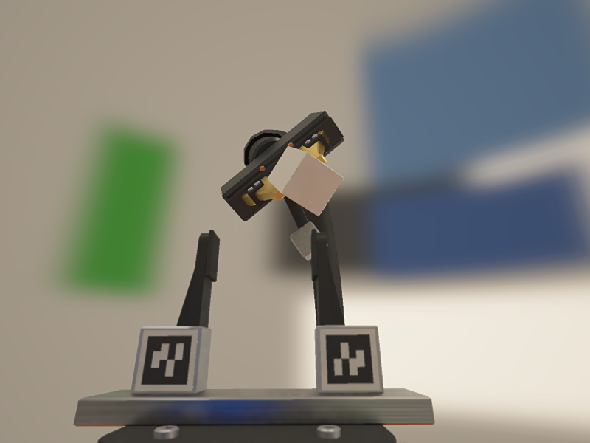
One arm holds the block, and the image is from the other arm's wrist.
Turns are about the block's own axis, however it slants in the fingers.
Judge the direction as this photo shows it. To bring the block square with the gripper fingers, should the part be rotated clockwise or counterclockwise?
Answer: clockwise
